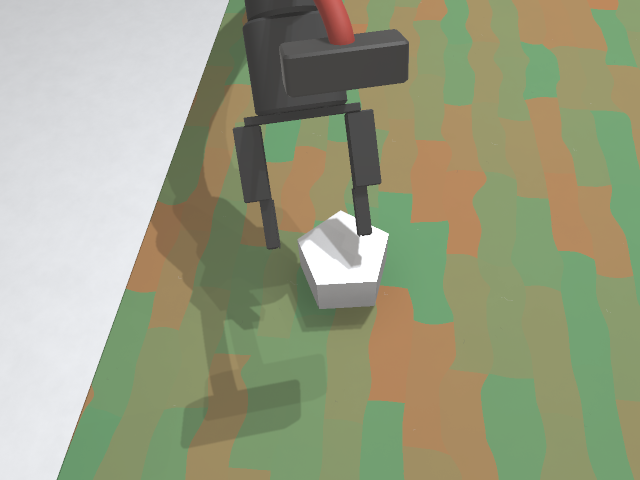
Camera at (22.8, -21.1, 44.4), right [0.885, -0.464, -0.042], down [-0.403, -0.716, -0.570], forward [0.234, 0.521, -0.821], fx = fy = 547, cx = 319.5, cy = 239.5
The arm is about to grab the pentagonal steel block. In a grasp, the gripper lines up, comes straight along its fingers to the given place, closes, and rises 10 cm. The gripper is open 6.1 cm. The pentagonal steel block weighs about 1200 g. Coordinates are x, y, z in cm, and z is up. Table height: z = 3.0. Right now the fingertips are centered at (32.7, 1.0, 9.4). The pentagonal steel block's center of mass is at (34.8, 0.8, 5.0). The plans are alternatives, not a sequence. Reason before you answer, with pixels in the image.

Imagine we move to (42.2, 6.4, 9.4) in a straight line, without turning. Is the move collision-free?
Path of the gripper's tip: (319, 241) to (386, 153)
Height above the table: 6.4 cm to 6.4 cm
Nothing is in the way.
Answer: Yes

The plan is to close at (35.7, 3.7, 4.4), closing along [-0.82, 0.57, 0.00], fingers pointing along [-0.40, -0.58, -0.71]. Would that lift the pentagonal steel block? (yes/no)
Open fingertips: (303, 236) and (371, 241)
Their height above the table: 1.4 cm
Way in: a finger hits the pentagonal steel block at (371, 241).
Answer: no
